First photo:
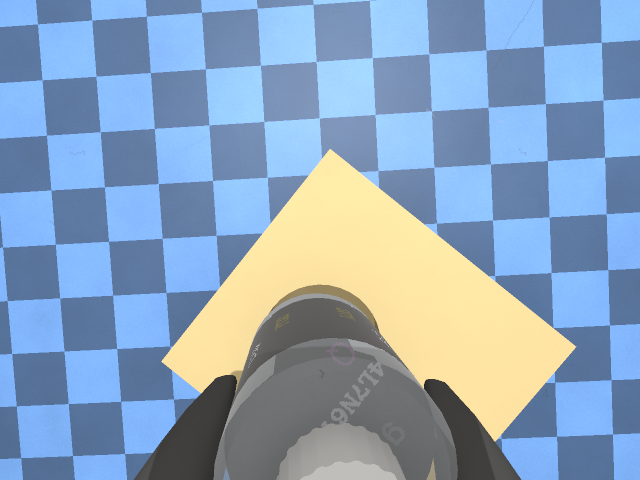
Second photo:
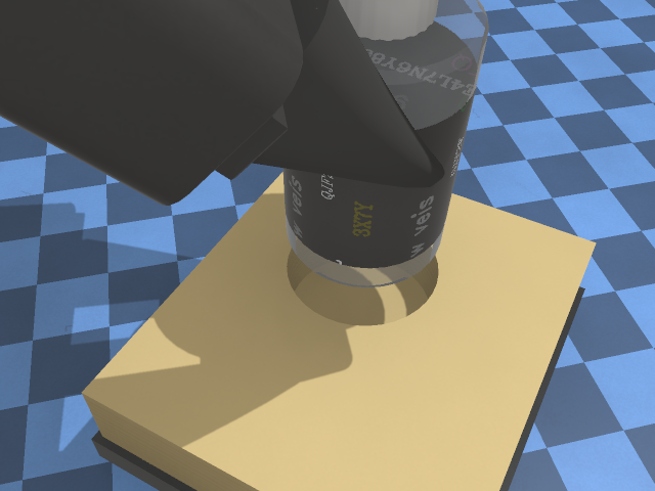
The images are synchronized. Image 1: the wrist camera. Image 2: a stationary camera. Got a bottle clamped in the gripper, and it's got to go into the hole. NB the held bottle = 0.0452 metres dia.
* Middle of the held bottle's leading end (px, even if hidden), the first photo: (315, 356)
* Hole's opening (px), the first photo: (320, 344)
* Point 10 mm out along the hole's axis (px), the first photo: (319, 352)
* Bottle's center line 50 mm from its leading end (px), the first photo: (328, 425)
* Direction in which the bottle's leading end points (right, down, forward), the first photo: [-0.07, -0.04, 1.00]
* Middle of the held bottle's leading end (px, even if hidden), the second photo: (363, 227)
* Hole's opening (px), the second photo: (362, 265)
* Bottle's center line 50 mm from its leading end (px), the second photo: (375, 92)
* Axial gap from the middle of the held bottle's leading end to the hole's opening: 14.9 mm
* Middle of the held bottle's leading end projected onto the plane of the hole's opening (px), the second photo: (361, 262)
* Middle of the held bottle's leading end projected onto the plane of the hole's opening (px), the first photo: (317, 344)
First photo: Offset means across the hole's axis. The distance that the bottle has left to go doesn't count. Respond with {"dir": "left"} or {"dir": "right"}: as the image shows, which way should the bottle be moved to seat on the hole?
{"dir": "right"}
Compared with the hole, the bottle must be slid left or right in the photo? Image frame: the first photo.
Right
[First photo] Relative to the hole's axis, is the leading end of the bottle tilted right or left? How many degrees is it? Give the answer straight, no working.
Left, 5°
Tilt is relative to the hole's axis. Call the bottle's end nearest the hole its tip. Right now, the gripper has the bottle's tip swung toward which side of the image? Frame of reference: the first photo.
Left
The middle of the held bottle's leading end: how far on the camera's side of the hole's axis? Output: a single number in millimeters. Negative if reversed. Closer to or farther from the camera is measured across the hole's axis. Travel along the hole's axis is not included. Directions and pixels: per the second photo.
-1.2
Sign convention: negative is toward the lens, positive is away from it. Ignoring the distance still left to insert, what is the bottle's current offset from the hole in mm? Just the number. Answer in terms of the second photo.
1.2
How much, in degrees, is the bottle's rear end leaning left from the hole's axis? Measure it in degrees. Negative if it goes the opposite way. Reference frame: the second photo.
-1
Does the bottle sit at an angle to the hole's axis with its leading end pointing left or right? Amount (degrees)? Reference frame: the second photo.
Left, 1°
